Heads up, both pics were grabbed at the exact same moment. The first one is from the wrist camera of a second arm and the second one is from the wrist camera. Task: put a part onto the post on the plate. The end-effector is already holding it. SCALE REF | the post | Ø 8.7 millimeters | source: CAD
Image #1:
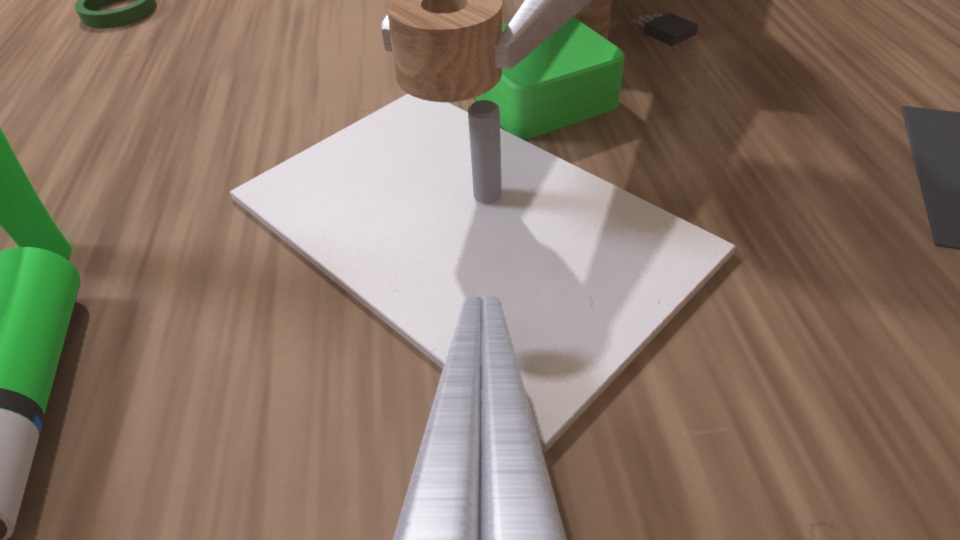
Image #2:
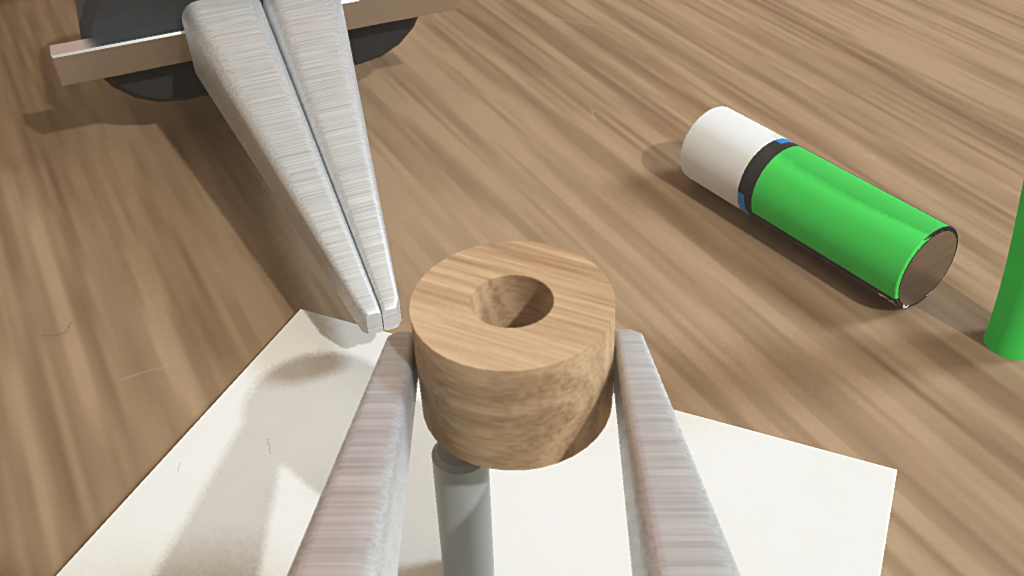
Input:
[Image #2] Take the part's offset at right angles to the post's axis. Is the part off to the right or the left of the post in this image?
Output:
The right

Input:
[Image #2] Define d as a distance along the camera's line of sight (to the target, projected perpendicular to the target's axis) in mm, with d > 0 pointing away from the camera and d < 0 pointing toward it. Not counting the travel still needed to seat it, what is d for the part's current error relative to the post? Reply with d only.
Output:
1

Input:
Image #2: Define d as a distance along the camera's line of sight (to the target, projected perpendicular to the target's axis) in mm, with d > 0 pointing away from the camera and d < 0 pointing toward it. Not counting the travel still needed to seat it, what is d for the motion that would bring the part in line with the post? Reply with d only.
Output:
-1
